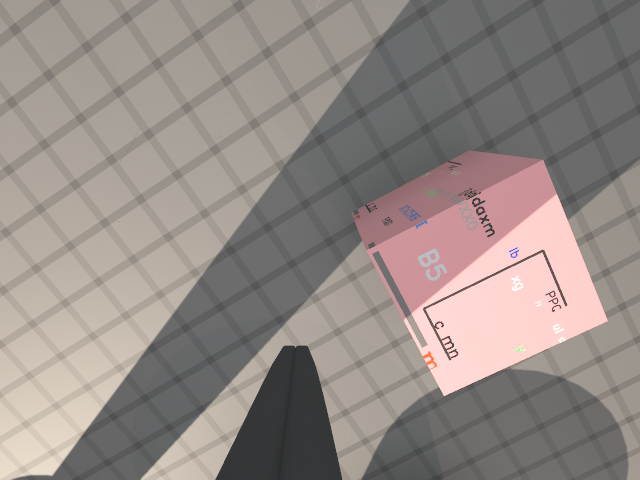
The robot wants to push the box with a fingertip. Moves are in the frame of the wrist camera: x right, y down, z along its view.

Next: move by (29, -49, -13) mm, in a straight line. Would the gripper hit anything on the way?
Yes

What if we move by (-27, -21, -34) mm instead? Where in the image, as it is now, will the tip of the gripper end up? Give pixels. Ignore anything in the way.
(216, 324)

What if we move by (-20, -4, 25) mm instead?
(258, 334)

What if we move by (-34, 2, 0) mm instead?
(218, 360)

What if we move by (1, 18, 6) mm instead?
(297, 392)
